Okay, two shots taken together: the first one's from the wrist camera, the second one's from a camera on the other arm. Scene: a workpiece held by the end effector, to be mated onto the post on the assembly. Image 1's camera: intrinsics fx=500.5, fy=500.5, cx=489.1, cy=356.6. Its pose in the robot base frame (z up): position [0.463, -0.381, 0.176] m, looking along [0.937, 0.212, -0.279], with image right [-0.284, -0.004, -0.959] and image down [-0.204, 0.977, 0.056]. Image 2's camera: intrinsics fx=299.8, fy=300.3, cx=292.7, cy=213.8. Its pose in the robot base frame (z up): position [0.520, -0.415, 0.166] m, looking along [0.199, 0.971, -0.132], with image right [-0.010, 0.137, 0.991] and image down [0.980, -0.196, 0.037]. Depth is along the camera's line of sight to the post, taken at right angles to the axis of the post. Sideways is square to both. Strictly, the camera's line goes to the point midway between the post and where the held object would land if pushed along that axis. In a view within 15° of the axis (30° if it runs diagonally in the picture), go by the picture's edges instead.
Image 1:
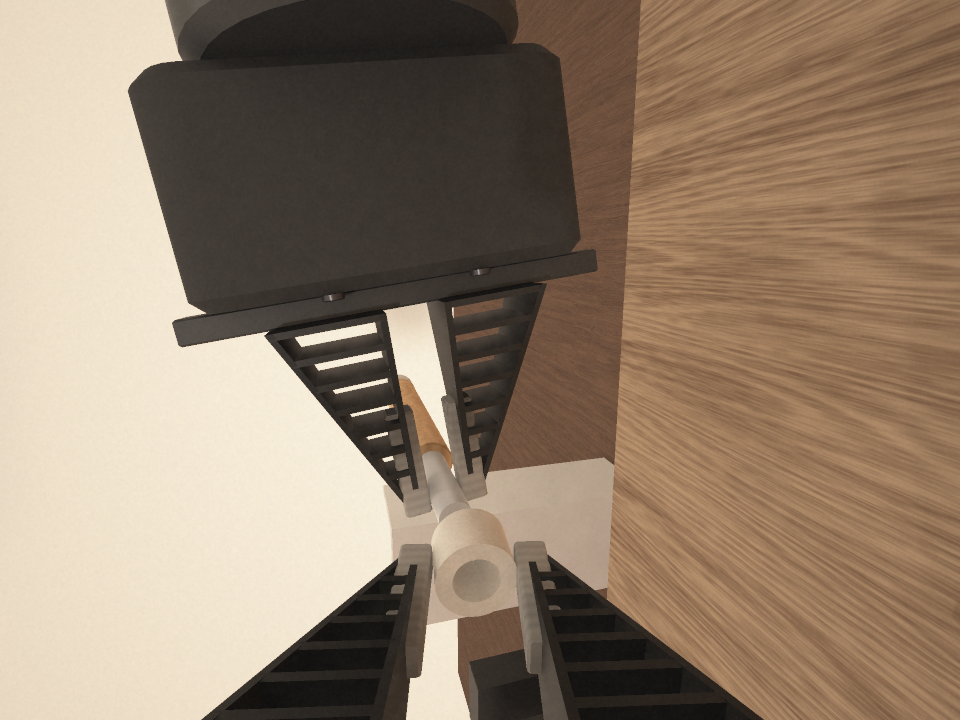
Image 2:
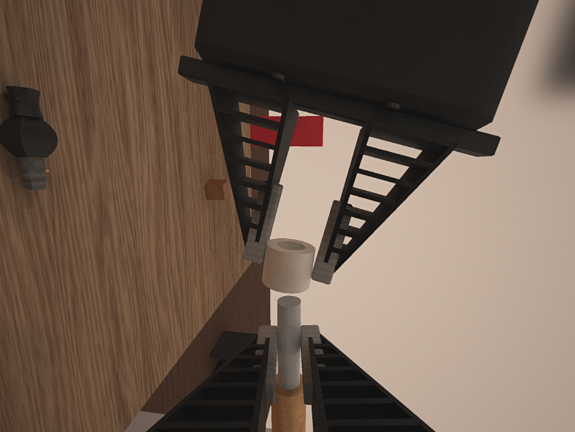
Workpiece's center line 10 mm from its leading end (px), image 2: [289, 256]
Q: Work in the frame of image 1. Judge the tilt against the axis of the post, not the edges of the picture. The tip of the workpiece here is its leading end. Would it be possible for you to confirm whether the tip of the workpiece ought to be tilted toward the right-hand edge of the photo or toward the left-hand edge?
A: It ought to be tilted toward the left-hand edge.
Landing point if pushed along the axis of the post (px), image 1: [462, 528]
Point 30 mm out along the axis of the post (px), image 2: [289, 218]
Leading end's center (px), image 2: [285, 282]
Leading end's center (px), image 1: [468, 541]
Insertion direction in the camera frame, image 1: [-0.29, -0.20, 0.94]
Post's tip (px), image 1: [456, 518]
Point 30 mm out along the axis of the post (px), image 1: [492, 599]
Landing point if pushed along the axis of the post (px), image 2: [285, 296]
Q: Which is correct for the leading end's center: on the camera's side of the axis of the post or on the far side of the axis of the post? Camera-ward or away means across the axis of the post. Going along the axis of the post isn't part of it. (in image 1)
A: Far side
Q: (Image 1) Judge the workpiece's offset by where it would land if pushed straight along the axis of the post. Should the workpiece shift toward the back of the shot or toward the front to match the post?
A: Toward the front
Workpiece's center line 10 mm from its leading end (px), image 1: [474, 568]
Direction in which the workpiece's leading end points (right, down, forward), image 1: [-0.17, -0.24, 0.96]
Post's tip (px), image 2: [289, 301]
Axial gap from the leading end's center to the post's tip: 5 mm
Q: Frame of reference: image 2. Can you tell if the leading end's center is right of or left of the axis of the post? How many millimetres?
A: 1 mm left
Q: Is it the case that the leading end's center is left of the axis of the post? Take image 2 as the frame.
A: Yes
